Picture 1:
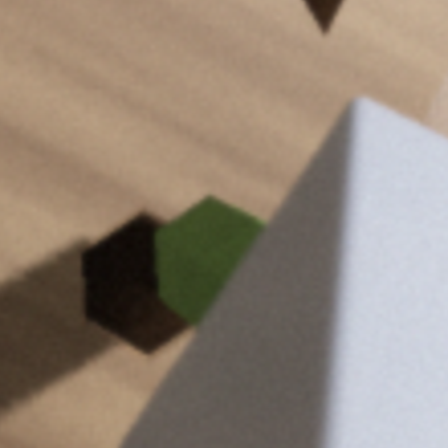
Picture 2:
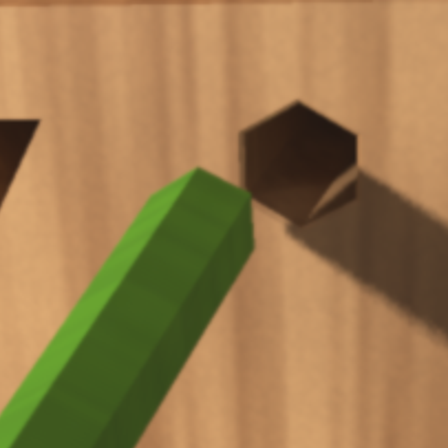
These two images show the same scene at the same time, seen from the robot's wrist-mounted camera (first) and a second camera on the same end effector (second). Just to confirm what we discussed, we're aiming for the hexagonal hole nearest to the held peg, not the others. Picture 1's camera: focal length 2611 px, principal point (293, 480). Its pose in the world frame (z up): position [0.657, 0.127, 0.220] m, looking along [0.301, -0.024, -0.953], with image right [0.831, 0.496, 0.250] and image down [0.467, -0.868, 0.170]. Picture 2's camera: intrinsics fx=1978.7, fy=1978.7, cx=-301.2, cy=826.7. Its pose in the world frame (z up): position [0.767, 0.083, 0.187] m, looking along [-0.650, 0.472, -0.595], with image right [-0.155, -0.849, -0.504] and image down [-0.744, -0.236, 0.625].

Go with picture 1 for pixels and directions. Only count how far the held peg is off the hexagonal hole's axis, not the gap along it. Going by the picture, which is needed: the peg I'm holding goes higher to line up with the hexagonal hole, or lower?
lower
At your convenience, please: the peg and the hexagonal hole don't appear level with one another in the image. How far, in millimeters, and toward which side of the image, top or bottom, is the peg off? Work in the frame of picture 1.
Toward the top, 2.8 mm
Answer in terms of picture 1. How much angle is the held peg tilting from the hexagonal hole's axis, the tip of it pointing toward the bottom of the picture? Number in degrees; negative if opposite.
-1.4
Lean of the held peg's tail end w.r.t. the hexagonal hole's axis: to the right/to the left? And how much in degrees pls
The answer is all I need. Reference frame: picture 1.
left, 2.9 degrees
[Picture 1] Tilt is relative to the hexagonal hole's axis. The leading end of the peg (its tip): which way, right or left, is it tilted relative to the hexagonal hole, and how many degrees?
Right, 2.9°
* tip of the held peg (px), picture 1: (213, 260)
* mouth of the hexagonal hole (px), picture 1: (145, 285)
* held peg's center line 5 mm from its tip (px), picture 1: (226, 268)
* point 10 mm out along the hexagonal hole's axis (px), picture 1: (174, 299)
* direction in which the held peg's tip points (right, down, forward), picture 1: [-0.20, -0.20, 0.96]
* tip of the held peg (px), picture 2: (202, 221)
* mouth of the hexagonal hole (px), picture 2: (298, 167)
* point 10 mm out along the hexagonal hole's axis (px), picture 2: (256, 224)
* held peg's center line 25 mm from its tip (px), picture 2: (91, 395)
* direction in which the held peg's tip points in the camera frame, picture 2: [0.46, -0.66, 0.60]
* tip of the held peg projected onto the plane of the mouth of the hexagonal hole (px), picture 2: (254, 157)
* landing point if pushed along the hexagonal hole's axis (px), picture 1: (177, 245)
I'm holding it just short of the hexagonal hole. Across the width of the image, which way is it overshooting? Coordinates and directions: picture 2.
To the left.
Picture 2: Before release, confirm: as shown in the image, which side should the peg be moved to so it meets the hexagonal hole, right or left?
Right
